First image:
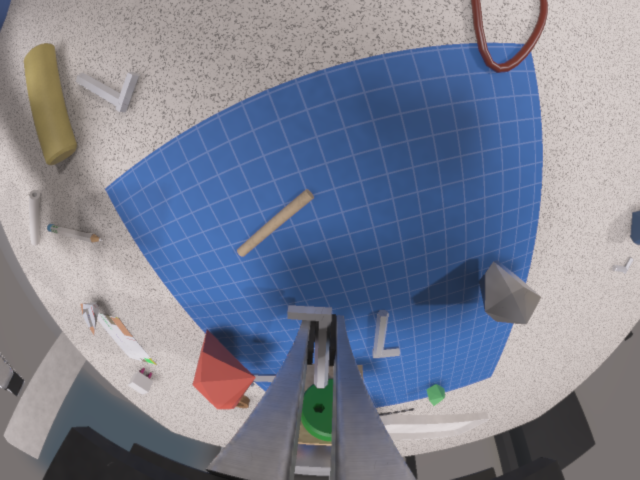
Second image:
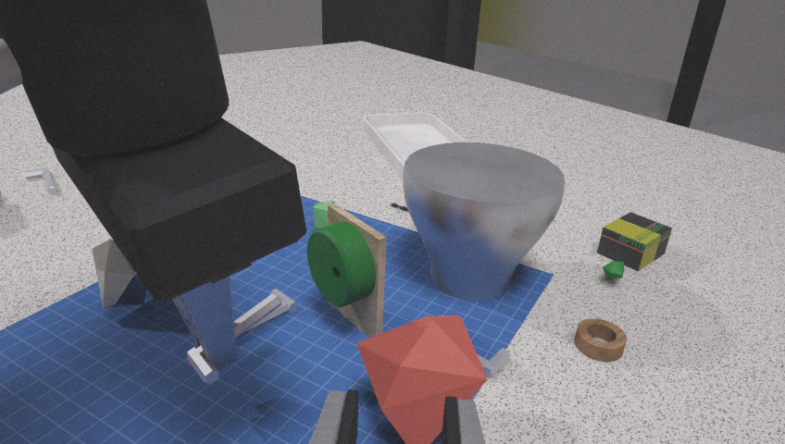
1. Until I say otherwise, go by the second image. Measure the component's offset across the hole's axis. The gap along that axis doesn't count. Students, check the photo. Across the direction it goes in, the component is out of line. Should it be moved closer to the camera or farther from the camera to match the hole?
Closer
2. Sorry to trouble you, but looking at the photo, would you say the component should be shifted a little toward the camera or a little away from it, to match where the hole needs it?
toward
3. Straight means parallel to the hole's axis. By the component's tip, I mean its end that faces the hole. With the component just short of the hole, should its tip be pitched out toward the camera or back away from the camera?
Back away from the camera
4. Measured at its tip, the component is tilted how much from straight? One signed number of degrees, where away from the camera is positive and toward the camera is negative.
-11.1°
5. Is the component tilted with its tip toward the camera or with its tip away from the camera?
It's tilted 11.1° with its tip toward the camera.
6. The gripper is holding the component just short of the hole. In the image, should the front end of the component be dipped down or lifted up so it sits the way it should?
down
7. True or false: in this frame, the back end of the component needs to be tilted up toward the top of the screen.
True
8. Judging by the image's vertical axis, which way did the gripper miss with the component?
Down
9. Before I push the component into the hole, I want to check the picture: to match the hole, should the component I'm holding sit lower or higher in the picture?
higher
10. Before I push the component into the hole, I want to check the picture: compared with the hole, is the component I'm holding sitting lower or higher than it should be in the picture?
lower
